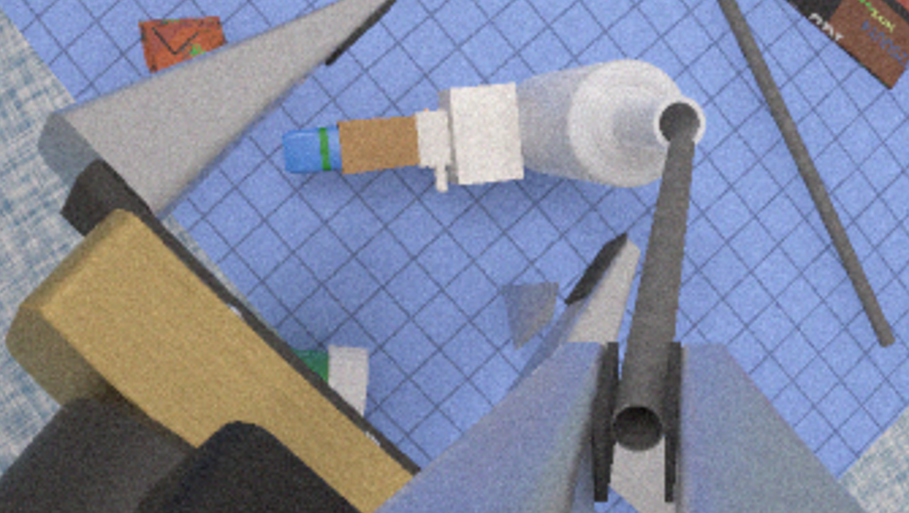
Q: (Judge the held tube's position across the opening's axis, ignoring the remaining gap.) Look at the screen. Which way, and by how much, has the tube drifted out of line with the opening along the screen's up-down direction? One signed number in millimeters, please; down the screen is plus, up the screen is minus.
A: +5 mm

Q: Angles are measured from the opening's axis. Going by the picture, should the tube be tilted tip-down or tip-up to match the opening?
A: tip-down

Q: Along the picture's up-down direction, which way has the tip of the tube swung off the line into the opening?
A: Upward

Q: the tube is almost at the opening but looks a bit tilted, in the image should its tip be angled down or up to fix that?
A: its tip should be angled down.

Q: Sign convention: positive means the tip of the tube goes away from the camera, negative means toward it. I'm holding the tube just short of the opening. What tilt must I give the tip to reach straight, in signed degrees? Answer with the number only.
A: -21
